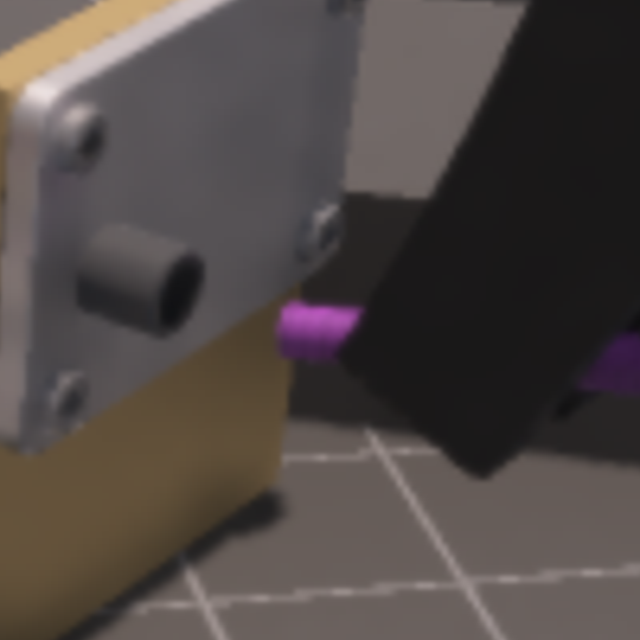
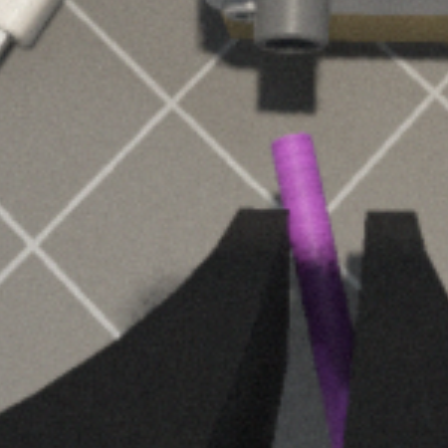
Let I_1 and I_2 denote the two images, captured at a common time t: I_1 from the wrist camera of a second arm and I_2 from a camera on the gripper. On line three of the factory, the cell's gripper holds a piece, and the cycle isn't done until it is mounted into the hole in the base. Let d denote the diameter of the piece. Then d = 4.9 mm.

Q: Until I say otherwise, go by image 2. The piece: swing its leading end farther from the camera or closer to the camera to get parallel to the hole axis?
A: closer

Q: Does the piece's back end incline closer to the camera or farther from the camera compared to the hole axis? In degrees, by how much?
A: closer, 7°

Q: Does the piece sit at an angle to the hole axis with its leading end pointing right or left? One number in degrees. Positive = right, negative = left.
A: -14

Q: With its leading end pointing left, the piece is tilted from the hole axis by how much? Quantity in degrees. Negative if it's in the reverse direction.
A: 14
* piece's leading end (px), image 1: (286, 330)
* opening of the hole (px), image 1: (179, 294)
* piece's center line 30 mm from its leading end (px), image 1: (623, 364)
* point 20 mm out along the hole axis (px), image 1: (367, 357)
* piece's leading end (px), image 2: (291, 141)
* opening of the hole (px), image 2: (290, 45)
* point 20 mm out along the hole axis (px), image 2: (283, 218)
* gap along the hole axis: 11 mm
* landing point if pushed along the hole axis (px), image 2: (294, 46)
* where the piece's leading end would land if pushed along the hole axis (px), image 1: (181, 295)
